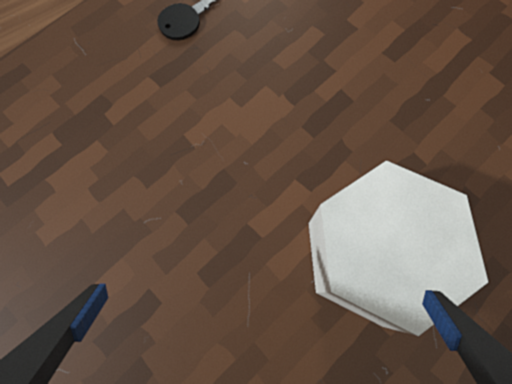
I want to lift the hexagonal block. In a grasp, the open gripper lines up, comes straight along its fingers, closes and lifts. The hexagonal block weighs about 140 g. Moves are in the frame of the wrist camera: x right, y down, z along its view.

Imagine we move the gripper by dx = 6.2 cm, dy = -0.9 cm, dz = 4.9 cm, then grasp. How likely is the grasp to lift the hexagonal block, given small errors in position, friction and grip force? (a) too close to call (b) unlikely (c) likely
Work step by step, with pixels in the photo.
Open fingertips: (285, 239) and (505, 243)
Their height above the table: 3.1 cm
Way in: clear.
The fingers overlap it by 1.8 cm from their tips.
Width at the pads: 6.5 cm
Once gripped, the pads press on it about 5° from head-on.
Weight: about 140 g
Center of mass: (384, 248)
The pads can hold that.
Answer: c

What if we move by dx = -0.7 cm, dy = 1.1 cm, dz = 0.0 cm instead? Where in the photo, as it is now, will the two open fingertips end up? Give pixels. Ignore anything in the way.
(85, 322) and (400, 329)

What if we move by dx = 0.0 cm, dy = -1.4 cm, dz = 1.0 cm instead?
(119, 241) and (409, 246)

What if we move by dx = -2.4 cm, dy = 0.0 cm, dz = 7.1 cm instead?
(120, 251) and (311, 255)

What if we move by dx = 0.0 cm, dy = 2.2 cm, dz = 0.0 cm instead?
(107, 356) and (423, 364)
